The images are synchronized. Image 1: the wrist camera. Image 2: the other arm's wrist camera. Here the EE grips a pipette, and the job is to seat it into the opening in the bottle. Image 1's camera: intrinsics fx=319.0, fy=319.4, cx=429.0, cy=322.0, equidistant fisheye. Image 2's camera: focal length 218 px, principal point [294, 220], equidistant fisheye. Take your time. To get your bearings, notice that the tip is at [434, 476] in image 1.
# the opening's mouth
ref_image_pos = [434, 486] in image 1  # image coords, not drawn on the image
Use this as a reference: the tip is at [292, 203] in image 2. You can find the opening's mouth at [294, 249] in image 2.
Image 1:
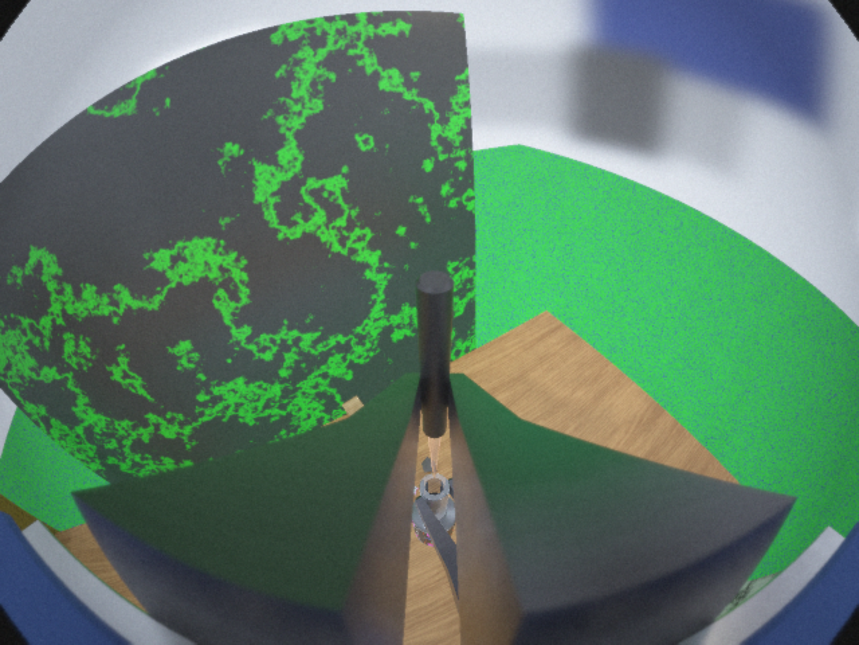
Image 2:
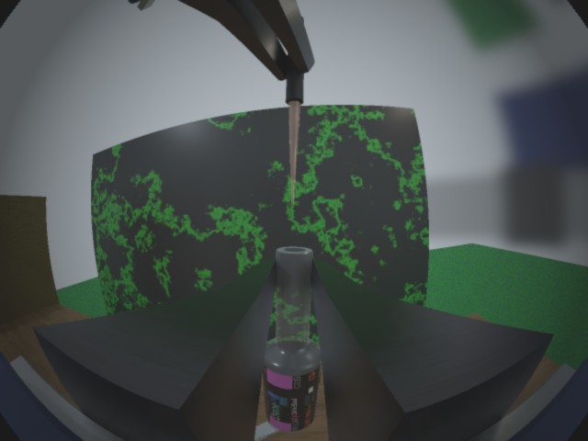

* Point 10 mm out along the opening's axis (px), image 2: [294, 229]
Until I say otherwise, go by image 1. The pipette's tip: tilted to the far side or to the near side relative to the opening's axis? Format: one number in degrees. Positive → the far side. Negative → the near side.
0
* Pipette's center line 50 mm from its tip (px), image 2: [294, 108]
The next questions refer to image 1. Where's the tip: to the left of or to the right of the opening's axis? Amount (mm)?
Left, 0.1 mm
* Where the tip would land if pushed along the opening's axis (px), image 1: [434, 490]
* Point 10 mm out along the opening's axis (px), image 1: [434, 480]
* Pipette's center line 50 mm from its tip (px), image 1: [434, 432]
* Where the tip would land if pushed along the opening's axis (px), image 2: [291, 250]
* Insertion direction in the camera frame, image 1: [0.01, 0.76, 0.65]
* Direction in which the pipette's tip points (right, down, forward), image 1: [0.01, 0.76, 0.65]
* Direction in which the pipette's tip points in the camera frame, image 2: [-0.02, 1.00, 0.05]
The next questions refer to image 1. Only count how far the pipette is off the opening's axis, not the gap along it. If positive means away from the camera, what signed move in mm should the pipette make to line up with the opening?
+2.6 mm
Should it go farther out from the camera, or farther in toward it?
Farther out from the camera, 2.6 mm.
